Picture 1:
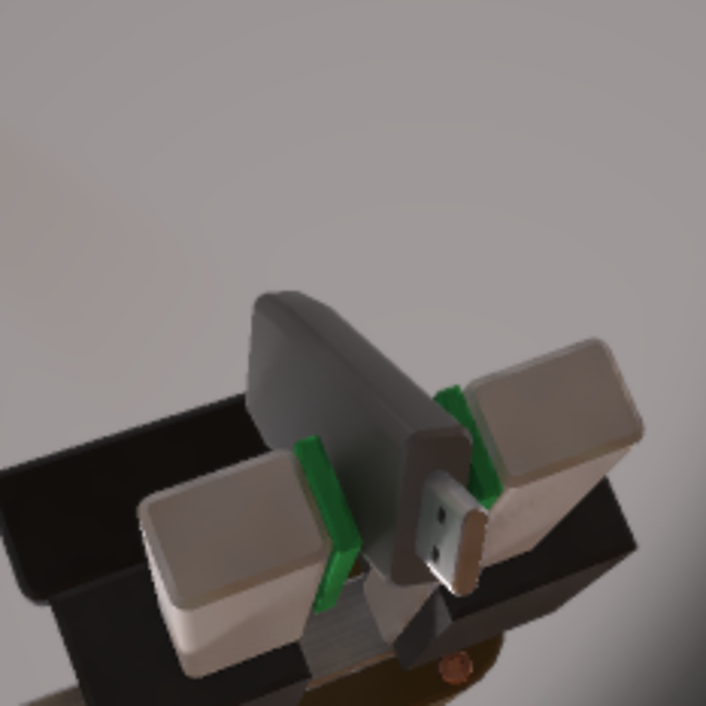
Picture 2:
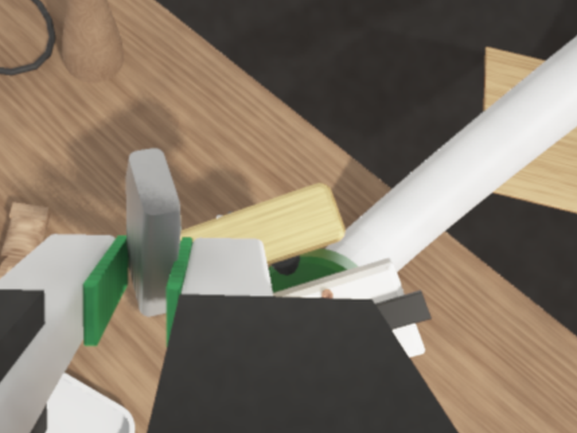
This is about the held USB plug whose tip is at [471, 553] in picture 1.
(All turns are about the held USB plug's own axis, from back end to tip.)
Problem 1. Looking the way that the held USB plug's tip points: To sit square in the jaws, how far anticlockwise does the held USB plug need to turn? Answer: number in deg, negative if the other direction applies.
-19
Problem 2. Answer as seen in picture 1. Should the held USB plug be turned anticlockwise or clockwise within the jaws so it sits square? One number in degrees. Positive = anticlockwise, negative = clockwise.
19
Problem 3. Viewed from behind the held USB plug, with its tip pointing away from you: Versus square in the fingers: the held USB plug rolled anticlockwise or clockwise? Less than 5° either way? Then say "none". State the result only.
Anticlockwise
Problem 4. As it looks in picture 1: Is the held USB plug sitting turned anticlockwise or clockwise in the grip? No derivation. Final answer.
Clockwise
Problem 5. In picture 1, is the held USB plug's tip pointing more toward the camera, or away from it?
Toward
